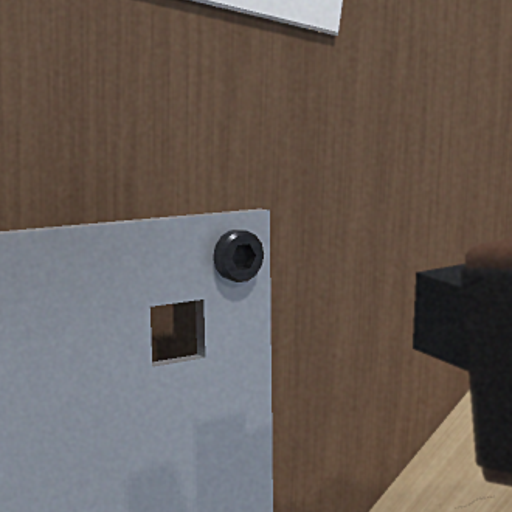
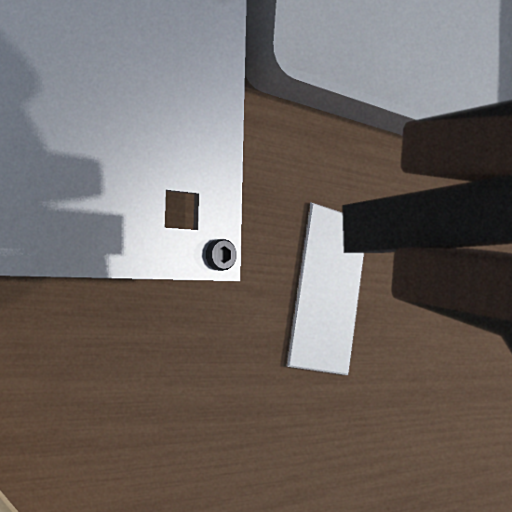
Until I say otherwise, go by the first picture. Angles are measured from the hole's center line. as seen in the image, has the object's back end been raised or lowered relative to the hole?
it's been lowered.
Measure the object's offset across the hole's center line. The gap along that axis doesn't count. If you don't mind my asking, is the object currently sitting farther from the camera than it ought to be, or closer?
farther
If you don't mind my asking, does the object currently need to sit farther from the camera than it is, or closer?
closer
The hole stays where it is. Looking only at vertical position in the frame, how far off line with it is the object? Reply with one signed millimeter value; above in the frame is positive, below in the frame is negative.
+11.6 mm
